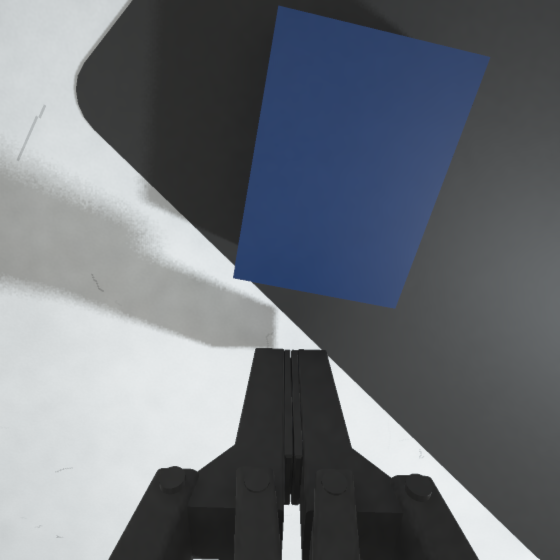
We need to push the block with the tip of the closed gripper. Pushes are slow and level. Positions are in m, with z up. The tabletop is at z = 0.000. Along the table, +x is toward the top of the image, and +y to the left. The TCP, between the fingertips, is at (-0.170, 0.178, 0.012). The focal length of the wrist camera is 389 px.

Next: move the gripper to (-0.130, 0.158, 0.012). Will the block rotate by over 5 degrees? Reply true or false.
true
